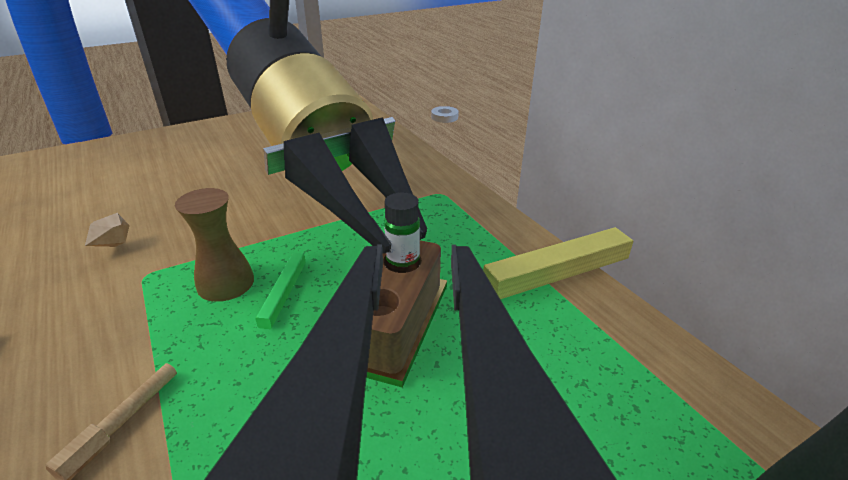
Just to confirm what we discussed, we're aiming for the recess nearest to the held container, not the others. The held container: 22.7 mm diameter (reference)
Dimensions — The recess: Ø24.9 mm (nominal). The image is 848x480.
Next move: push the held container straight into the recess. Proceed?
Yes. It's lined up and straight, so guide it straight in.
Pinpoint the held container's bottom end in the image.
[402, 258]
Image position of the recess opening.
[402, 260]
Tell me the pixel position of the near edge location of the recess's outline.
[402, 272]
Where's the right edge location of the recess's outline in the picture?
[420, 260]
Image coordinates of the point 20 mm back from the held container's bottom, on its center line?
[402, 234]
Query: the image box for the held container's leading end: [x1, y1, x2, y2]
[389, 250, 416, 266]
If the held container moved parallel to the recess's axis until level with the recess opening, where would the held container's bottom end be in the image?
[402, 261]
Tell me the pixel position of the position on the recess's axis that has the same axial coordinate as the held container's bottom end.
[402, 257]
